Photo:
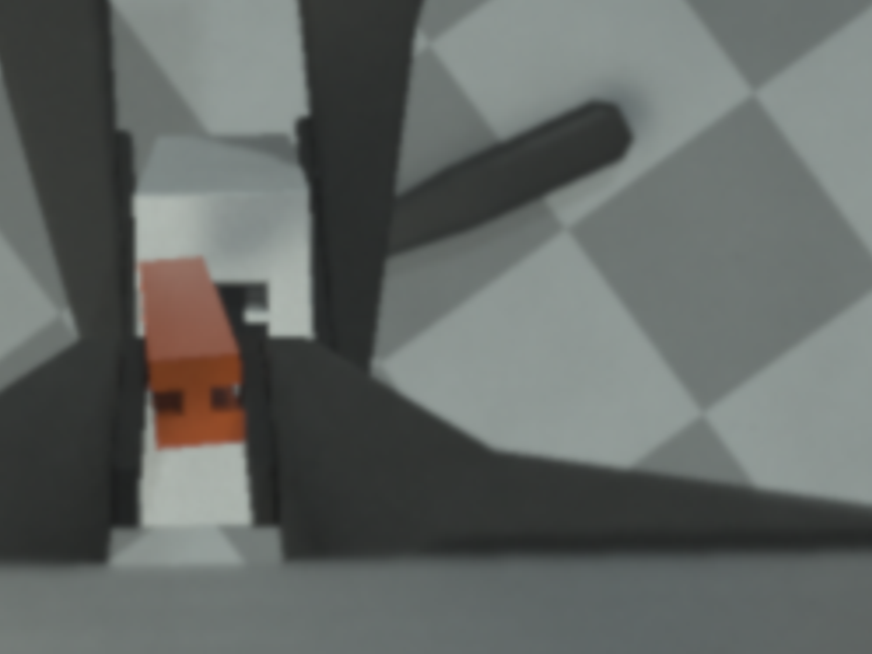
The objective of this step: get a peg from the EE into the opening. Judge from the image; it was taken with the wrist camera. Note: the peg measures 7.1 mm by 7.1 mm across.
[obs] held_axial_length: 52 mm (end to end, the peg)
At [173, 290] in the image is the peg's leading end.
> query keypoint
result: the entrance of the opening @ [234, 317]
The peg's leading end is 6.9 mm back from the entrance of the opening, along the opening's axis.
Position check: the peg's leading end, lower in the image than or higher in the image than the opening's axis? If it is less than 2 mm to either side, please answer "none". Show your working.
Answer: Tip at [173, 290], opening at [234, 317]
Gap along the axis ≈ 6.9 mm
Pushed straight in, it lands at [175, 279]
Its miss has a component of 37.9 px up in the image
Scale that way ≈ 8.84 px/mm
Offset = 37.9 / 8.84 = 4.3 mm
=> Higher
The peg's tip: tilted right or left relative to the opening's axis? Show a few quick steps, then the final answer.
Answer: Tip at [173, 290]
50 mm back along its center line: [195, 394]
If it were straight, that would be at [152, 411]
The difference has a component of 42.9 px right
At about 12.39 px/mm, that's 42.9 / 12.39 = 3.5 mm
Its rear end leans asin(3.5 / 50) = 4° that way, so its tip points left
=> Left
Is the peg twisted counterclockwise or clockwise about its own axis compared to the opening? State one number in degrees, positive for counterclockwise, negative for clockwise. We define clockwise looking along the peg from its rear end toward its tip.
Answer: 3
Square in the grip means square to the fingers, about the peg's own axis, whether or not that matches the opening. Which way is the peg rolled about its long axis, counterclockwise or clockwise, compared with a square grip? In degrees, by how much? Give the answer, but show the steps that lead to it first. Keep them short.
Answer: Across its tip, its midline runs from [140, 293] to [205, 288]
Square in the fingers, that would run from [140, 291] to [205, 290]
So it's rolled about 3° counterclockwise
=> Counterclockwise, 3 deg
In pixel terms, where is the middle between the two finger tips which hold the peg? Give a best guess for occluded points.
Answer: [192, 361]
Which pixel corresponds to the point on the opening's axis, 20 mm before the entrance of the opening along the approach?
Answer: [235, 358]
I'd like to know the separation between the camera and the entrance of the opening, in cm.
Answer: 20.1 cm
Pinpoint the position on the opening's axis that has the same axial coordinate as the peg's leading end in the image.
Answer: [234, 330]
